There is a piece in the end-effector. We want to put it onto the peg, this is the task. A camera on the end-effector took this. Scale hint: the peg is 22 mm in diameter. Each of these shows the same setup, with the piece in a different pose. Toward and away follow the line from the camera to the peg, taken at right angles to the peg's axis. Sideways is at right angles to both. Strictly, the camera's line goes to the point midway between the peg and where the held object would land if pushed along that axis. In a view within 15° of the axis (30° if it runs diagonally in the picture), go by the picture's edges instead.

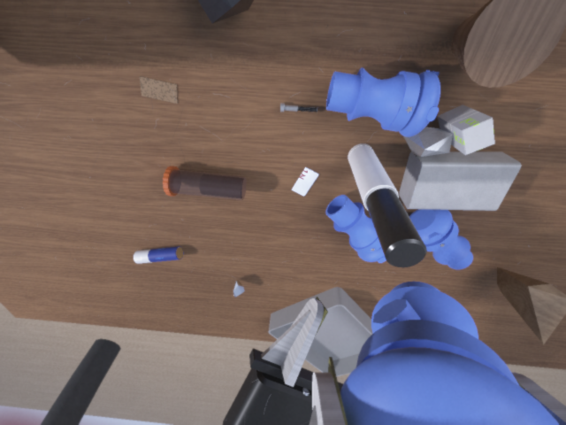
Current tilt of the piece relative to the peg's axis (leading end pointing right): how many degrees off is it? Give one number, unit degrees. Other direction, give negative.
5
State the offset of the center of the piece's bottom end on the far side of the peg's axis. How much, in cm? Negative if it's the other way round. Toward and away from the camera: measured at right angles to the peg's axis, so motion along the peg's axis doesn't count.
0.84
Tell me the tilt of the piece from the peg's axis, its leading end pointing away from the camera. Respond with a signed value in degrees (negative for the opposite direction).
32

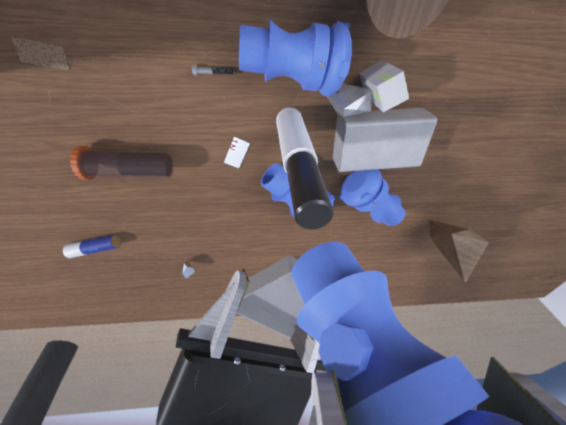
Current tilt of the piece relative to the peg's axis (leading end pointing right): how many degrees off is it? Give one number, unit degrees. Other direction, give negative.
-14
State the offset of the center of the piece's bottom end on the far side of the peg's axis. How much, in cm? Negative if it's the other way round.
-0.19
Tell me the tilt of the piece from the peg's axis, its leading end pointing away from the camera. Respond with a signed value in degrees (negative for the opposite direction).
-5

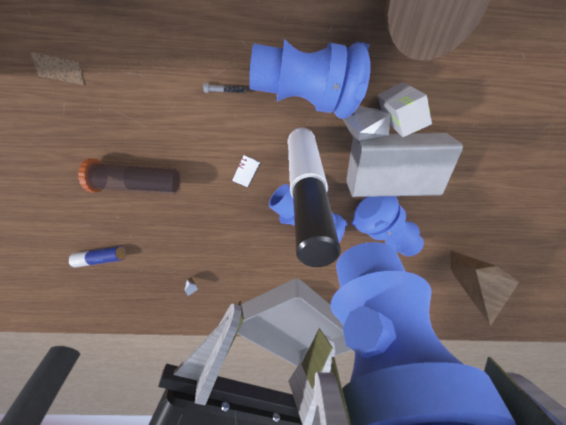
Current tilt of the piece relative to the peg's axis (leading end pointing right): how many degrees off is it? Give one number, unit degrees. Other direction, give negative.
0
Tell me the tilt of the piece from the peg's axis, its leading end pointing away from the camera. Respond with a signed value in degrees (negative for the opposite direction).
0

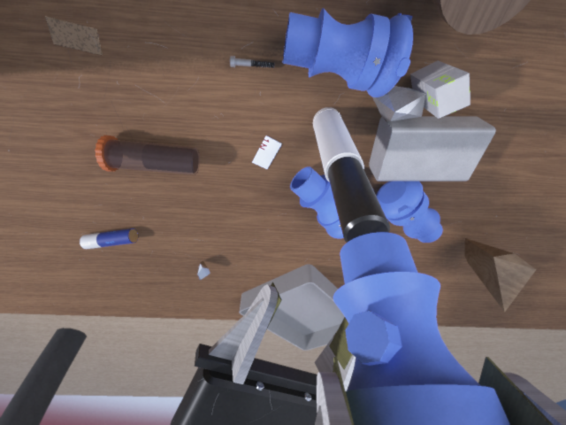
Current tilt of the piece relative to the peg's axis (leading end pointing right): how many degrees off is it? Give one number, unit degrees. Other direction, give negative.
4
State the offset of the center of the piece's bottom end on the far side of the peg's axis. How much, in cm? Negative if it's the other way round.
-0.09
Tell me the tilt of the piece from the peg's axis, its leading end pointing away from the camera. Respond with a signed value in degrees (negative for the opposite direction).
-8
